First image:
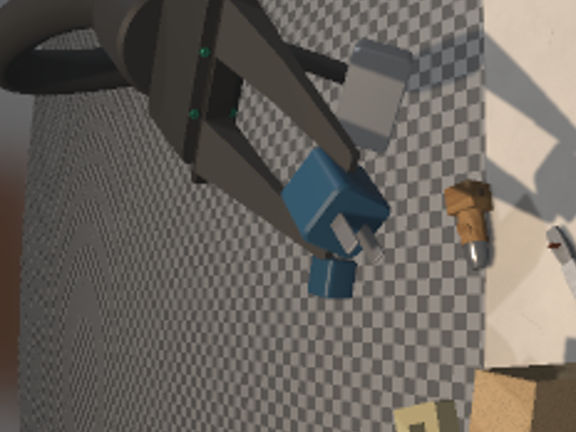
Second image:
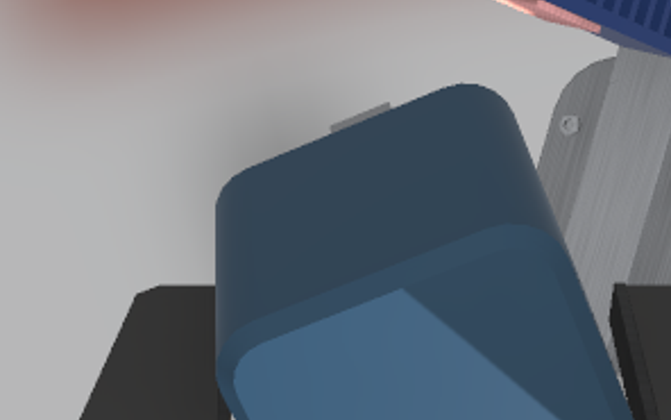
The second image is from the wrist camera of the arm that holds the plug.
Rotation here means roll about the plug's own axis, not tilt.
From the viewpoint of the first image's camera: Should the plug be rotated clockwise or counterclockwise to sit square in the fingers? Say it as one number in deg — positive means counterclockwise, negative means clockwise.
23
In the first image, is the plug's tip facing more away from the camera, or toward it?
Toward
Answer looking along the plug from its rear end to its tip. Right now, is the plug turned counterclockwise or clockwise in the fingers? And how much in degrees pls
Counterclockwise, 23°
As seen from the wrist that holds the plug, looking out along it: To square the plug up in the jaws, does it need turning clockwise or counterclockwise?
Clockwise
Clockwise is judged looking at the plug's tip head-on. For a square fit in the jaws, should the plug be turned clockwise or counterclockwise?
Counterclockwise
